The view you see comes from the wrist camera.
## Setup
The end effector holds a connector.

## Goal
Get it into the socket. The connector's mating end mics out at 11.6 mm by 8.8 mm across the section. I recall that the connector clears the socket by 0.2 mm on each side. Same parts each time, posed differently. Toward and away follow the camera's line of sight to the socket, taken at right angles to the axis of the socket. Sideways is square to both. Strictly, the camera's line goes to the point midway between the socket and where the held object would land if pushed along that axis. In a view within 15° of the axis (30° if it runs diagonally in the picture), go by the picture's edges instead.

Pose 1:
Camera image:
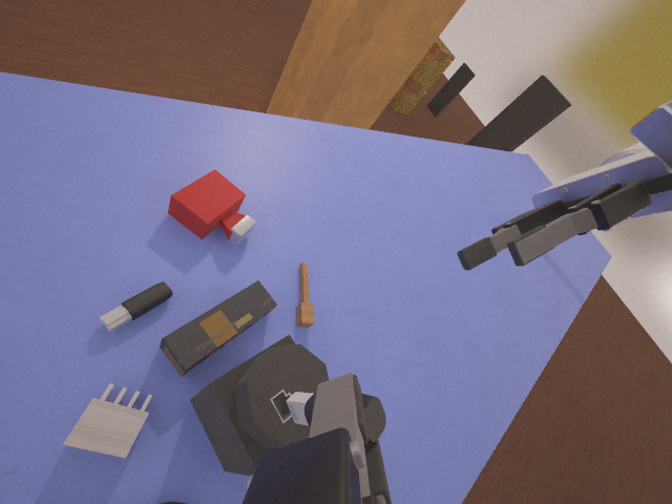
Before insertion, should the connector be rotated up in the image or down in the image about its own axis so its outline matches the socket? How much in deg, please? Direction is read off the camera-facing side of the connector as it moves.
up, 1°

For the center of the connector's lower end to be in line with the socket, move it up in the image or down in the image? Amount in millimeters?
up, 1.9 mm
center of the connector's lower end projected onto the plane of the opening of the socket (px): (281, 410)
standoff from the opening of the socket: 16.6 mm

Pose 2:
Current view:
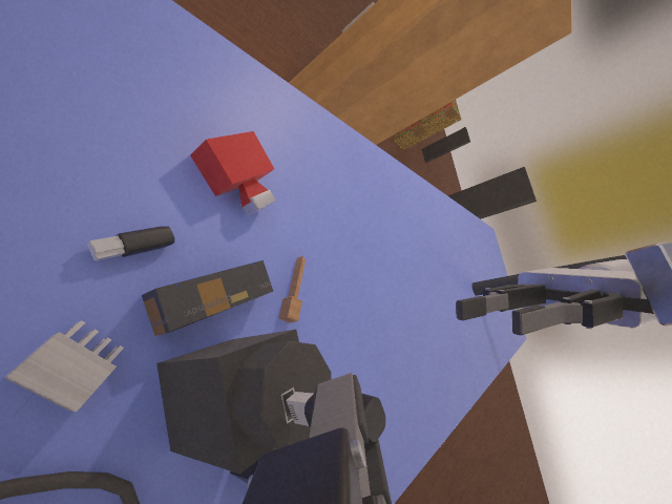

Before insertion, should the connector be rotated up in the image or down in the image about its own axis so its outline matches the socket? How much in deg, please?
up, 11°

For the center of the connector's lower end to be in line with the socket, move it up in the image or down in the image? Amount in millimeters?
up, 0.8 mm
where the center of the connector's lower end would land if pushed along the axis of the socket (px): (287, 406)
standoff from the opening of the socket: 5.1 mm

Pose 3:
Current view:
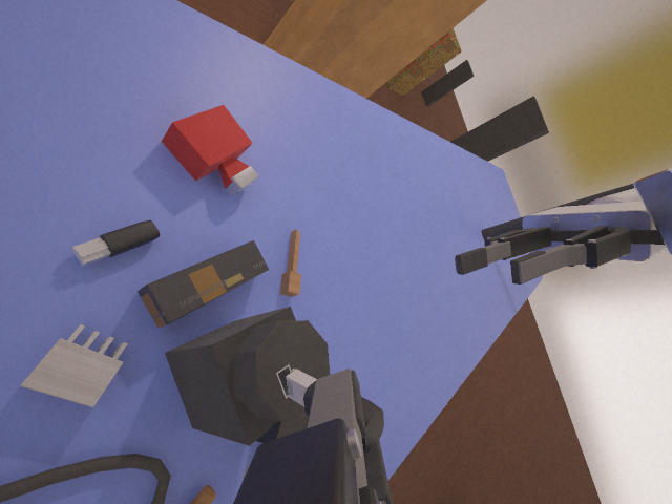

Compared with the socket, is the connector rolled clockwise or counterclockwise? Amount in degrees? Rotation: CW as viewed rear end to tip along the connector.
counterclockwise, 1°

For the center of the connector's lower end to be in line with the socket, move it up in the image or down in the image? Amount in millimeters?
up, 0.7 mm
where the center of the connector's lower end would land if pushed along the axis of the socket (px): (280, 382)
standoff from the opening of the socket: 10.0 mm

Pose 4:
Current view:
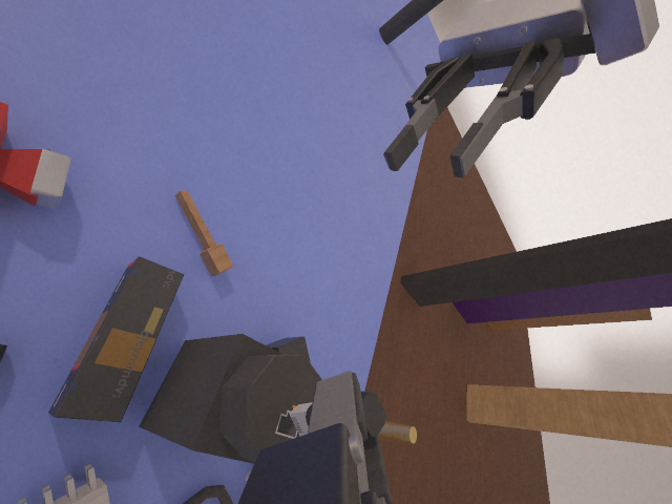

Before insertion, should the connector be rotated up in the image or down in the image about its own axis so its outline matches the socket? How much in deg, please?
down, 41°

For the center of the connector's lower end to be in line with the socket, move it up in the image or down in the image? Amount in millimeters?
down, 3.3 mm
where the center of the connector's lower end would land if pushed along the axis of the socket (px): (286, 418)
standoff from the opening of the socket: 9.0 mm

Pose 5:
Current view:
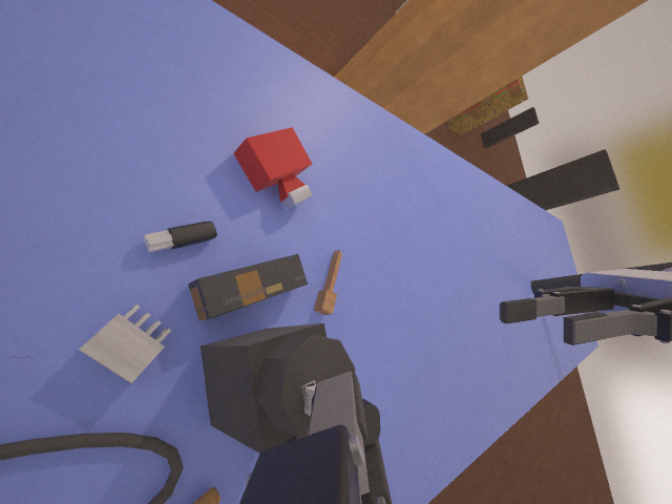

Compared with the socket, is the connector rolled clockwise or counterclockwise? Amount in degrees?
clockwise, 12°

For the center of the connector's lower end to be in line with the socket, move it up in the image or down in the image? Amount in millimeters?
up, 0.9 mm
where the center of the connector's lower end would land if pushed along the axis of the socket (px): (308, 398)
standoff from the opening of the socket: 2.1 mm

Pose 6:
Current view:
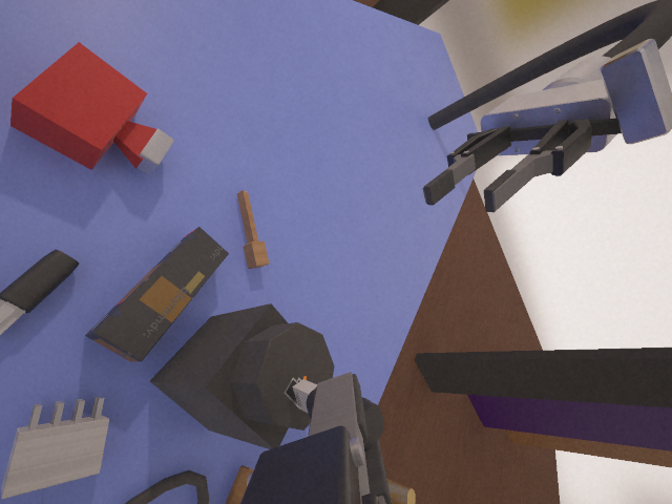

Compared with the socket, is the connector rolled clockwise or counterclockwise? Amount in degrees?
clockwise, 23°

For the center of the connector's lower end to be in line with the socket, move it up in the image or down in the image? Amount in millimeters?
down, 0.1 mm
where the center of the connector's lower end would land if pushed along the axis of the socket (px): (296, 393)
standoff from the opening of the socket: 3.3 mm

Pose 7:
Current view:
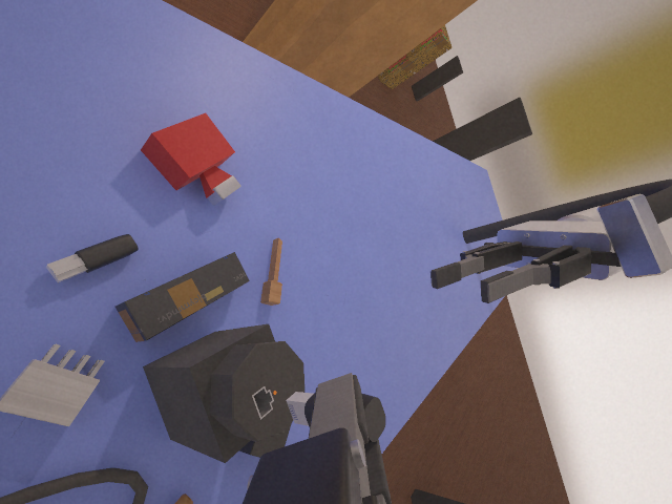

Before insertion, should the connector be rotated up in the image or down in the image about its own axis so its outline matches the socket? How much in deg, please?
0°

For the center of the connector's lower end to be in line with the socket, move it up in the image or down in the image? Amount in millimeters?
0.0 mm
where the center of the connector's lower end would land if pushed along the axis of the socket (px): (262, 402)
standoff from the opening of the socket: 26.5 mm

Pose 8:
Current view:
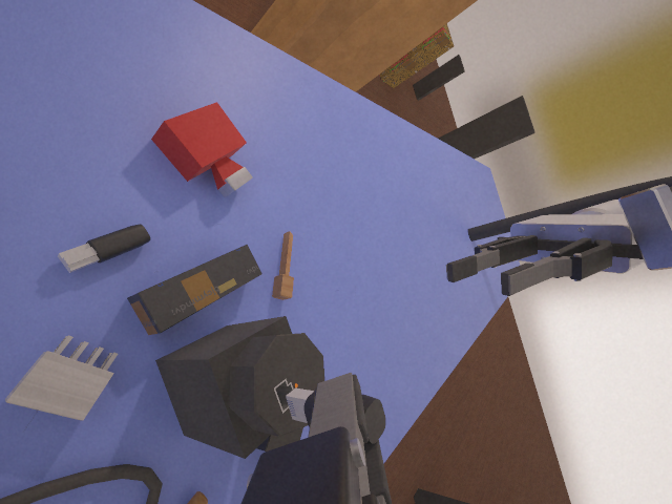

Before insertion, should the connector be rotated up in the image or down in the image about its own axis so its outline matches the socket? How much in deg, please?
down, 2°

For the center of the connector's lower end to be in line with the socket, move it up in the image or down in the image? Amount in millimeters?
up, 2.9 mm
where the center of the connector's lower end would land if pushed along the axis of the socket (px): (278, 401)
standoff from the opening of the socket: 11.9 mm
